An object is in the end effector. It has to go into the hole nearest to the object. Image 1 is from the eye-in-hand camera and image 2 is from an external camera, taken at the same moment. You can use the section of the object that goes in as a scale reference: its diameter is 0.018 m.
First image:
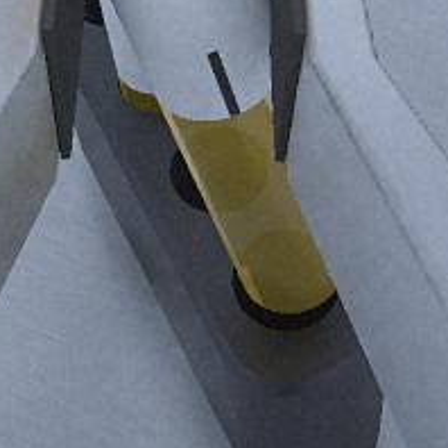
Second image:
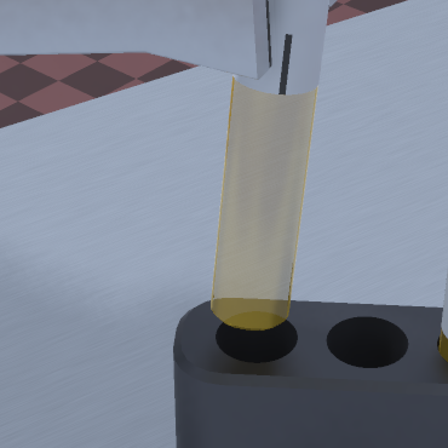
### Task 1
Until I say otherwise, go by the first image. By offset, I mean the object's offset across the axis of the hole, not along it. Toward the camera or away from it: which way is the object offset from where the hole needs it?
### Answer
Toward
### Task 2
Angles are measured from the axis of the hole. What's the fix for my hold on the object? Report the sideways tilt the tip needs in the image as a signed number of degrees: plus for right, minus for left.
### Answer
-8.9°
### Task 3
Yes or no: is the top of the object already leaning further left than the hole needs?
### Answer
yes
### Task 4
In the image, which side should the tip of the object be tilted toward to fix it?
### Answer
Left
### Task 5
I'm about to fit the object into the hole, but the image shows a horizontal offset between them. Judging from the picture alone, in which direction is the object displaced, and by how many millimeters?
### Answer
Right, 1 mm.
